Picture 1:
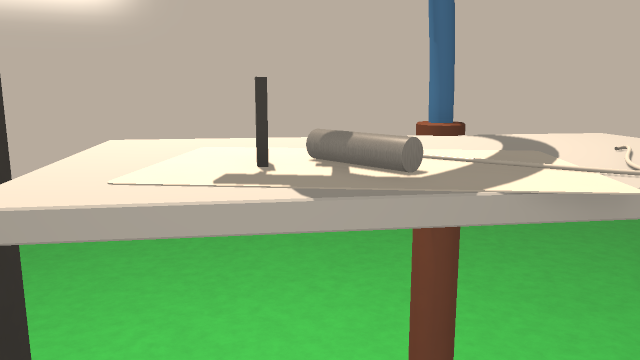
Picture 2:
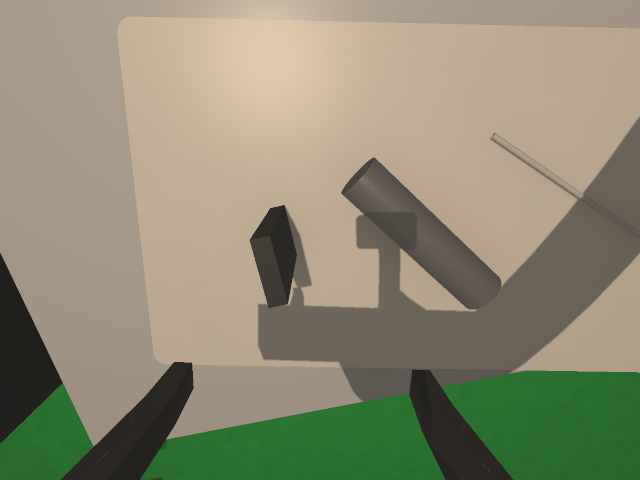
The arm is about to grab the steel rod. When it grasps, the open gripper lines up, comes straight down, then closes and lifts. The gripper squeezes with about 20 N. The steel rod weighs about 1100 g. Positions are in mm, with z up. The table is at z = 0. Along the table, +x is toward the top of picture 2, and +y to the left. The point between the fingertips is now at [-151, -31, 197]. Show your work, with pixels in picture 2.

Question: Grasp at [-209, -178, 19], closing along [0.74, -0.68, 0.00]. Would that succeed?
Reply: Open fingertips: [458, 332] and [524, 274]
Their height above the table: 19 mm
Way in: clear.
Between the pads: nothing. They close 8 mm to the side of it.
Answer: No.
